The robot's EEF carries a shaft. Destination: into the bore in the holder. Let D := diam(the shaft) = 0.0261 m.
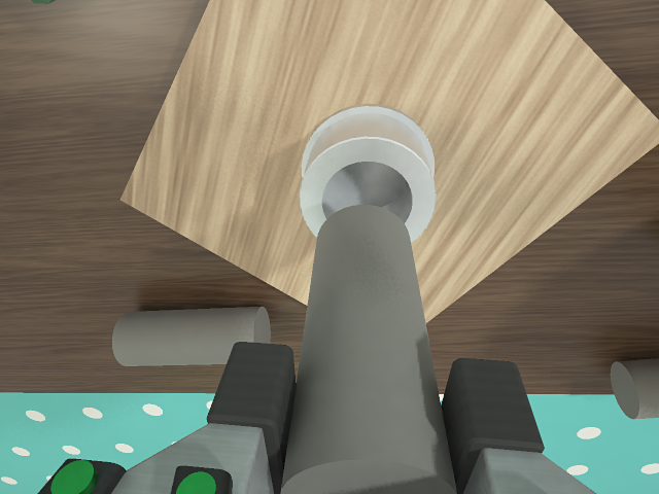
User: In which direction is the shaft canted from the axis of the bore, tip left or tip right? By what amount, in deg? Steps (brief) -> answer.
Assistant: Tip at [363, 245]
50 mm back along its center line: [366, 403]
If it were straight, that would be at [359, 402]
The difference has a component of 6.3 px right
At about 5.52 px/mm, that's 6.3 / 5.52 = 1.1 mm
Its rear end leans asin(1.1 / 50) = 1° that way, so its tip points left
So: 1° left
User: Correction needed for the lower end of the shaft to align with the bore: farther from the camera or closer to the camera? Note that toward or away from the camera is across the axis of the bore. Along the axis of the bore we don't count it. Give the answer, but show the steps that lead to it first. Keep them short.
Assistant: Tip at [363, 245], bore at [366, 203]
Gap along the axis ≈ 11.5 mm
Pushed straight in, it lands at [363, 223]
Its miss has a component of 20.1 px farther from the camera
Scale that way ≈ 2.91 px/mm
Offset = 20.1 / 2.91 = 6.9 mm
So: closer
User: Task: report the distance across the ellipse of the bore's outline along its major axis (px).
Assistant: 90
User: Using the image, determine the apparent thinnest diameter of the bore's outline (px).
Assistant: 79
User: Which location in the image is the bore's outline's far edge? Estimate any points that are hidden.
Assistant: [366, 240]
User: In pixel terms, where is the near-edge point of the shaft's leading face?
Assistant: [363, 204]
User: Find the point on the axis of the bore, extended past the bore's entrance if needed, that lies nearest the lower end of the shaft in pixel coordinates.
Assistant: [366, 224]
